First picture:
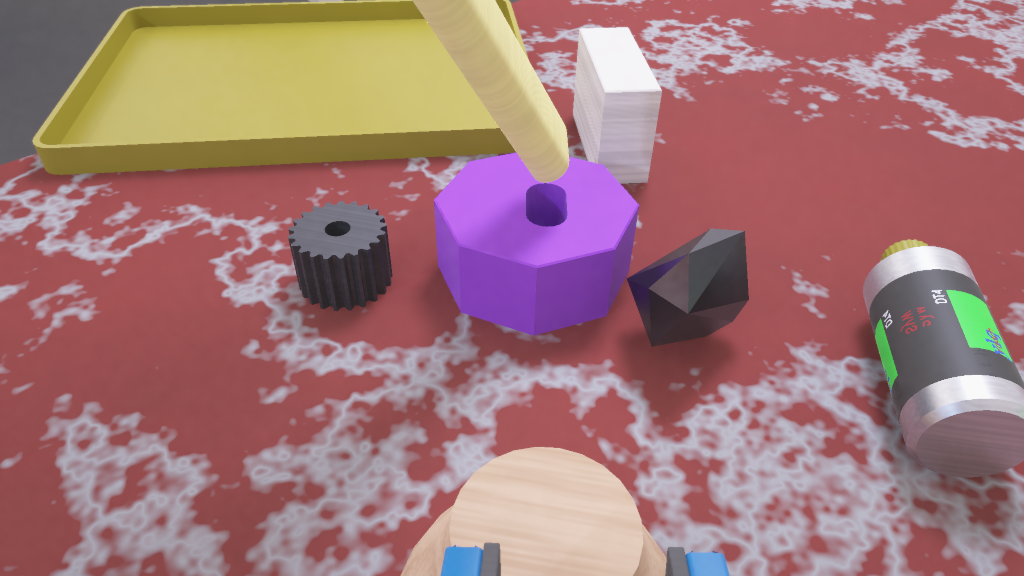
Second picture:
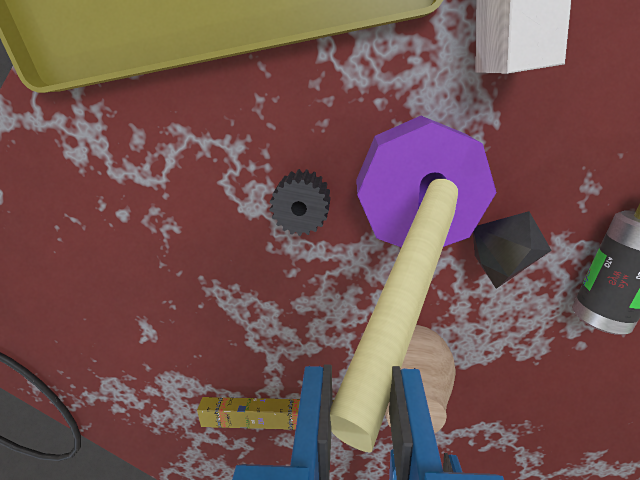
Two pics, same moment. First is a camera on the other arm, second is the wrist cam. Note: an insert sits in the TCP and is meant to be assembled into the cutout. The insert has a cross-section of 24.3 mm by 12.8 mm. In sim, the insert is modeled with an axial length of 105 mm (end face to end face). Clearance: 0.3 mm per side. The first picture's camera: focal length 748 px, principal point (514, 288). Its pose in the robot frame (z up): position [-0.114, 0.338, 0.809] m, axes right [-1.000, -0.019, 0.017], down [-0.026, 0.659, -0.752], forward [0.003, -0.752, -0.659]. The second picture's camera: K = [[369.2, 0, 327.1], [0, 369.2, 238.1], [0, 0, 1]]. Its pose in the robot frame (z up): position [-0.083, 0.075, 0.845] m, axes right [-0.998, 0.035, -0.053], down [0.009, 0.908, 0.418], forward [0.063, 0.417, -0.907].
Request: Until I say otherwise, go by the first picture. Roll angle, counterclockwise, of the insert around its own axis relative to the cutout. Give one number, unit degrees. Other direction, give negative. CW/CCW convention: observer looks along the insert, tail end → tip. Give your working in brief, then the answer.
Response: Across its tip, its midline runs from (530, 156) to (567, 145)
Matched to the cutout, that would run from (530, 156) to (567, 144)
So it's rolled about 1° clockwise
Final answer: -1
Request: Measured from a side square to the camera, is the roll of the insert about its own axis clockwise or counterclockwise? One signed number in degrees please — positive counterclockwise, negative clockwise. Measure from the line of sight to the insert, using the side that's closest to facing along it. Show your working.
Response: Across its tip, its midline runs from (530, 156) to (567, 145)
Square to the camera, that would run from (531, 161) to (566, 139)
So it's rolled about 22° clockwise
Final answer: -22
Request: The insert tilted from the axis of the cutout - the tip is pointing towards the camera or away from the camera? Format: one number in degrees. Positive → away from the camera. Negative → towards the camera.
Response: 24
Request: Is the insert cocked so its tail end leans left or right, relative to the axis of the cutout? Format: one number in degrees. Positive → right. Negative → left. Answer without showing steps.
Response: -22
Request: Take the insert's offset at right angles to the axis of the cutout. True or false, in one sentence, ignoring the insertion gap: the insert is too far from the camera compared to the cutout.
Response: True, it is too far from the camera.
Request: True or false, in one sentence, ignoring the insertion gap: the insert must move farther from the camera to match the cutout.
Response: False, it must not move farther from the camera.
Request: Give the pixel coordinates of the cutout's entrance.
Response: (546, 204)
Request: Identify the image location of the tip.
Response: (548, 150)
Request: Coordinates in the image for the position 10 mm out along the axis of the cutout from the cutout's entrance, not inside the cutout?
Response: (547, 178)
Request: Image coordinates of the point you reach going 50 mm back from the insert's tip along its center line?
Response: (482, 43)
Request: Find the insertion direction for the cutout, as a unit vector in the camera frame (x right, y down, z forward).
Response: [-0.02, 0.75, 0.66]
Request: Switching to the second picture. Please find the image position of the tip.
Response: (441, 200)
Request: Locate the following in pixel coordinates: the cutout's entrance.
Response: (432, 196)
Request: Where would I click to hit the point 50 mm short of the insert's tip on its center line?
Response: (408, 285)
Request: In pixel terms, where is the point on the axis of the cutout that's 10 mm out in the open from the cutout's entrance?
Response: (437, 203)
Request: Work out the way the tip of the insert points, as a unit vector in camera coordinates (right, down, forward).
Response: [0.43, -0.68, 0.59]
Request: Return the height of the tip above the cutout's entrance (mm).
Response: 17.8 mm
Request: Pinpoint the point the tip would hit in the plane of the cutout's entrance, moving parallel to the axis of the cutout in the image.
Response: (433, 189)
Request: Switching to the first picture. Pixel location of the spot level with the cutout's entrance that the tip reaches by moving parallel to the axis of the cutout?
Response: (546, 197)
